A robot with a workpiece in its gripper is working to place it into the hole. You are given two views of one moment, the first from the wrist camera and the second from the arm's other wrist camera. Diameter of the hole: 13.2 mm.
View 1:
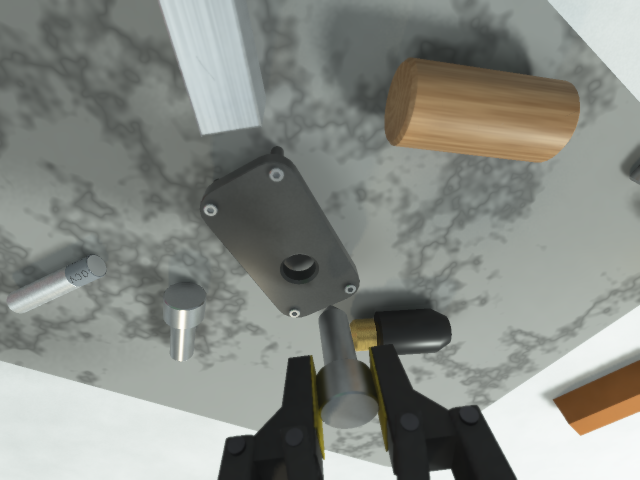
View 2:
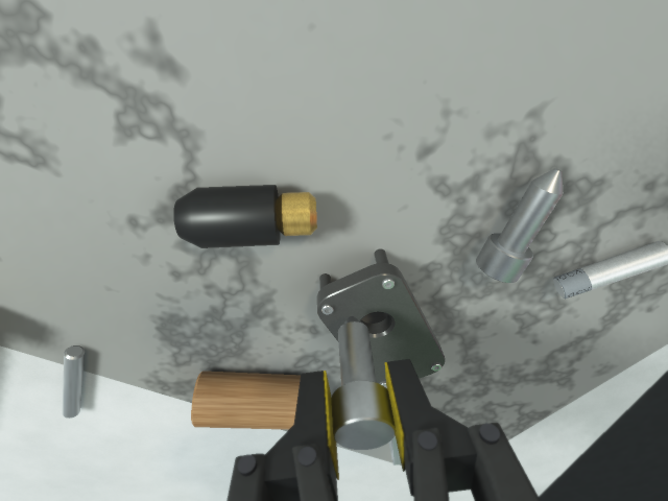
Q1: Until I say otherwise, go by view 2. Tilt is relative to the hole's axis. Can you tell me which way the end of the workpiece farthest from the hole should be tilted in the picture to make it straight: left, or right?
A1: Right

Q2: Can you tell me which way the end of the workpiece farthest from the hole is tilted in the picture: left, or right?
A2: Left

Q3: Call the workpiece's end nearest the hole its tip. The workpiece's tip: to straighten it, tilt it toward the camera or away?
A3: Away, by 2°.

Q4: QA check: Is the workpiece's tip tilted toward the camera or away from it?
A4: The tip is tilted 2° toward the camera.

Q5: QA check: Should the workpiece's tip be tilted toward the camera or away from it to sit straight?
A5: The tip should be tilted 2° away from the camera.

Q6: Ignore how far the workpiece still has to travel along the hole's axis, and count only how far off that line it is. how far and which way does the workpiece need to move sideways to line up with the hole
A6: 9.2 mm right

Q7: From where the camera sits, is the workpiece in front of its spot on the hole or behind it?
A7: in front

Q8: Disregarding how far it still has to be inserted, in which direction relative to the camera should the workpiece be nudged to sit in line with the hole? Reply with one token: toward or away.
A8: away
